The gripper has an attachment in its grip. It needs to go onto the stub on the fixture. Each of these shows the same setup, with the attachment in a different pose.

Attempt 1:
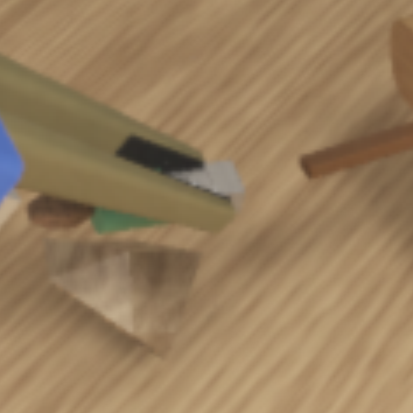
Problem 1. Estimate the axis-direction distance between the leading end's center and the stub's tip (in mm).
22.9 mm

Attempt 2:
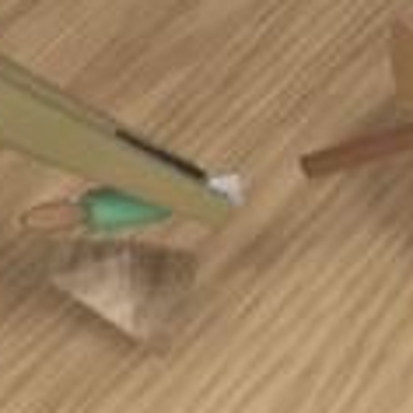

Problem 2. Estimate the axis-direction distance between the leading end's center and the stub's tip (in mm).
24.8 mm

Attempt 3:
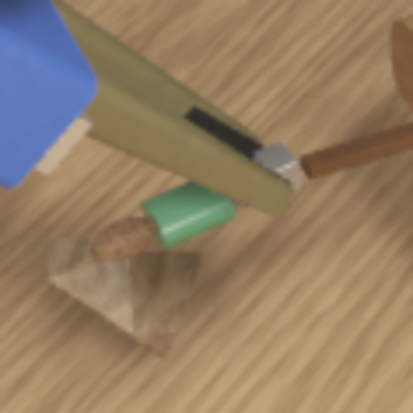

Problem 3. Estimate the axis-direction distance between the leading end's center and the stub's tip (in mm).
8.1 mm

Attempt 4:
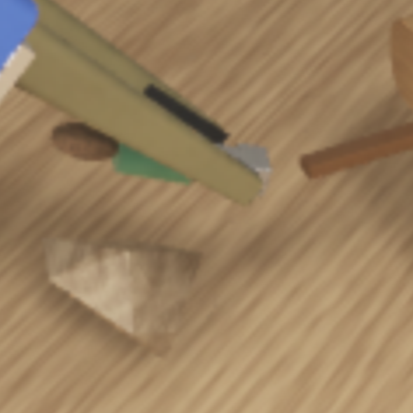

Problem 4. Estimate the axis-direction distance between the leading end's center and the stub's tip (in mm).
12.4 mm

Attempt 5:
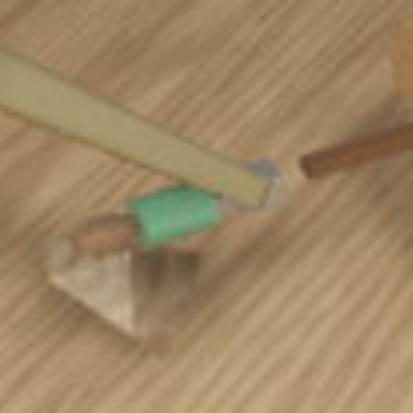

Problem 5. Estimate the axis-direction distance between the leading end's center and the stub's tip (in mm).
11.0 mm

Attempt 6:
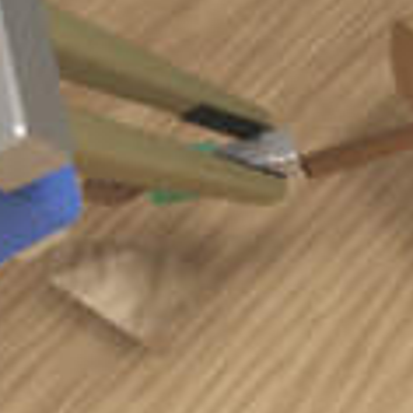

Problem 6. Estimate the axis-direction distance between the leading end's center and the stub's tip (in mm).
1.5 mm

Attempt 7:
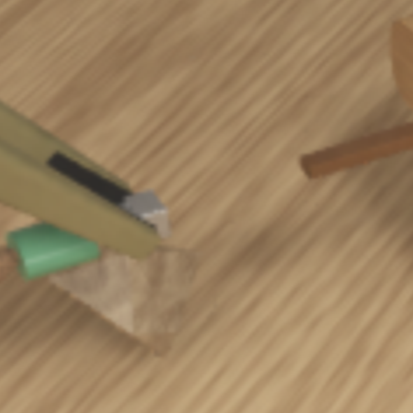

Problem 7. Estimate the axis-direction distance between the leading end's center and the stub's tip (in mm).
50.2 mm

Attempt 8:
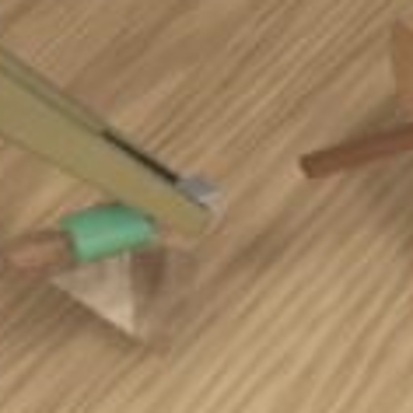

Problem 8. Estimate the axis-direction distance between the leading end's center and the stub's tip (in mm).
32.7 mm
